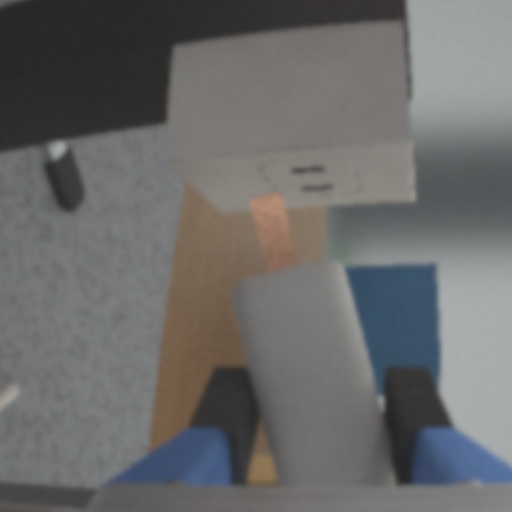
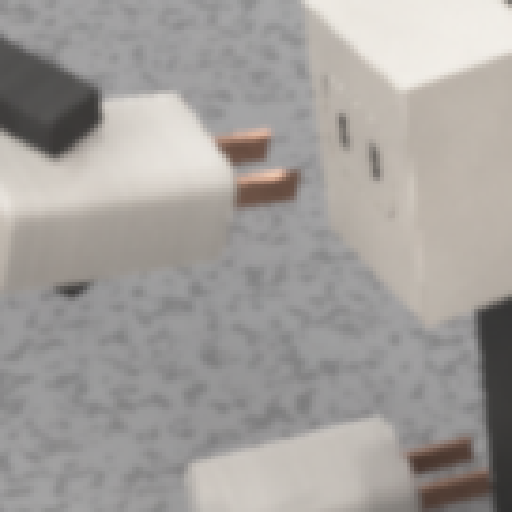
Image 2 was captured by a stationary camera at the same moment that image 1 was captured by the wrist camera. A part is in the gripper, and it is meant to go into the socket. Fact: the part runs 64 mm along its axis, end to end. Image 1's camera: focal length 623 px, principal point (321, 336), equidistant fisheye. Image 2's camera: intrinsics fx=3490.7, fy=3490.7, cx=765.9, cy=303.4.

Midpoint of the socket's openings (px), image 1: (312, 179)
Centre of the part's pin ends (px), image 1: (267, 205)
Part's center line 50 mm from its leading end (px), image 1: (327, 437)
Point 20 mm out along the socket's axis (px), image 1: (313, 262)
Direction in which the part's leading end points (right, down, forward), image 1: [-0.25, -0.96, 0.11]
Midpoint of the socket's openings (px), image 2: (359, 146)
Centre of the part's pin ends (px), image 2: (283, 165)
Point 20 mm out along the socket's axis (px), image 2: (262, 181)
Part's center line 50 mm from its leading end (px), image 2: (38, 198)
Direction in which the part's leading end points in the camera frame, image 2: [0.81, -0.15, 0.57]
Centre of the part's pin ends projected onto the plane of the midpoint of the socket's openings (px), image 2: (331, 147)
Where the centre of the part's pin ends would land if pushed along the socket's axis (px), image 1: (268, 161)
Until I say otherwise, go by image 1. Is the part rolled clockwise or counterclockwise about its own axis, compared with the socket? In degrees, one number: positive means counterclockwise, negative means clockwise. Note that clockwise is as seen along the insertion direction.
-9
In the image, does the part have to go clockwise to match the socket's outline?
No.
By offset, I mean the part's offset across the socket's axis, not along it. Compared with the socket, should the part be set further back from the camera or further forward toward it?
Further back
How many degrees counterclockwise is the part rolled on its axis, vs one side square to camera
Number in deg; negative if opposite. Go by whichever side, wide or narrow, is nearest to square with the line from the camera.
0
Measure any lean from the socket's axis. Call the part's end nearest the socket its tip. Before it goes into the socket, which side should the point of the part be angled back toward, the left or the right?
It should be angled back toward the right.
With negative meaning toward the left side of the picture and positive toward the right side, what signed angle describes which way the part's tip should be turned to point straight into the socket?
+14°
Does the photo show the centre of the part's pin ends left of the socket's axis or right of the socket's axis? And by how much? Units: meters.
Left, 0.0100 m
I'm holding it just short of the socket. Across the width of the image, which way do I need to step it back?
To the right.
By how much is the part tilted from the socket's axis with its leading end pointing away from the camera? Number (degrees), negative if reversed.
2
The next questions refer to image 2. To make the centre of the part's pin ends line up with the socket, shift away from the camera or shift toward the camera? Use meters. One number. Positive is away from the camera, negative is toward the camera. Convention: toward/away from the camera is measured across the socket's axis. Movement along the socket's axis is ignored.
-0.0150
